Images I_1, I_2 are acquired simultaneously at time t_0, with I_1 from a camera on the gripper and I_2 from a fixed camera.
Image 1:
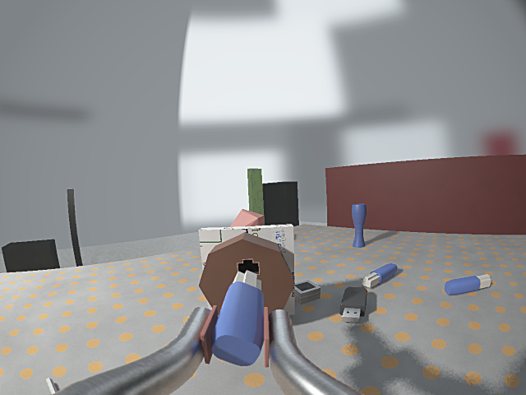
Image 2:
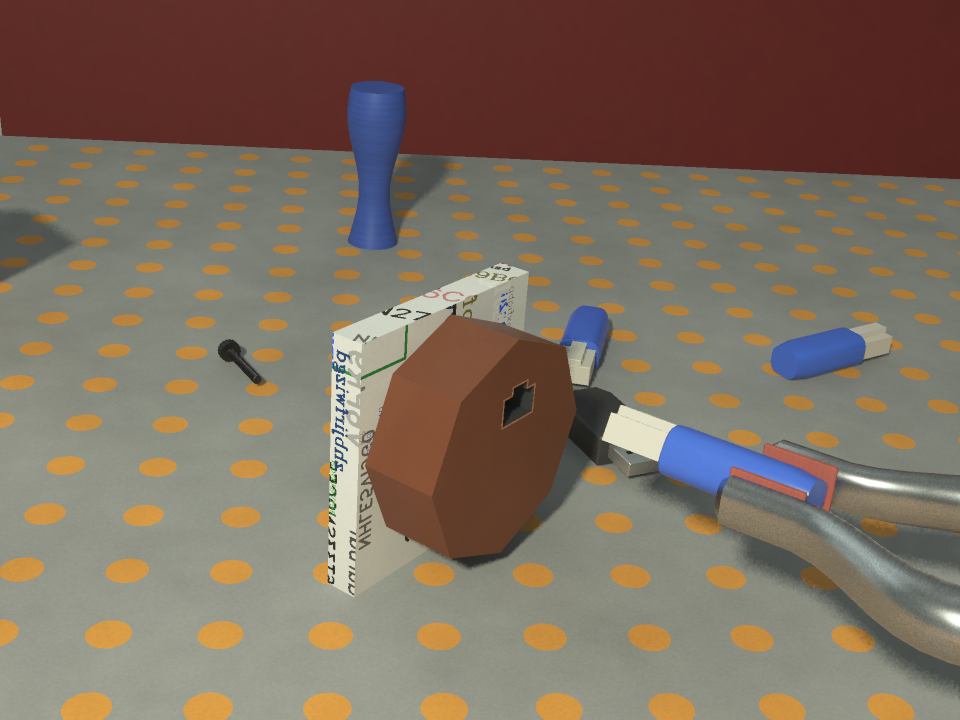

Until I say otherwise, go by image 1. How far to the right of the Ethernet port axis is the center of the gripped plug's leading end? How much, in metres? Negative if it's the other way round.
0.0005

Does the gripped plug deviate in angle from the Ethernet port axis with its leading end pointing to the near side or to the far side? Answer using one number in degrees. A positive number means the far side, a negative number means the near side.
1

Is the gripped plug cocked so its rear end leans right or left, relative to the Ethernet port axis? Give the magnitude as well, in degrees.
0°

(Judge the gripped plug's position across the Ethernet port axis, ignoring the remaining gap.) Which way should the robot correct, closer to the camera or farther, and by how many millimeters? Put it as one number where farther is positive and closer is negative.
+3.8 mm

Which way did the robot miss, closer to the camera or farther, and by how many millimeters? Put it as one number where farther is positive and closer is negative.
-3.8 mm

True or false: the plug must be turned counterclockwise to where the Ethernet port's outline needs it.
True
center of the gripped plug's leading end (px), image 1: [247, 281]
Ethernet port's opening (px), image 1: [248, 268]
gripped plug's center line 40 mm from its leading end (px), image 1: [238, 333]
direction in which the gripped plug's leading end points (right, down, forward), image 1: [-0.01, -0.02, 1.00]
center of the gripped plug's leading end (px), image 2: [616, 428]
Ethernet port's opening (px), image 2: [518, 406]
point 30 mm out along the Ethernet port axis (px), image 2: [624, 449]
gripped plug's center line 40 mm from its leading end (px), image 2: [776, 488]
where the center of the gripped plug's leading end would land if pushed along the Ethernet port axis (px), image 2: [523, 391]
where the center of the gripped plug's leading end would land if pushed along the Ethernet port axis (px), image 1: [250, 263]
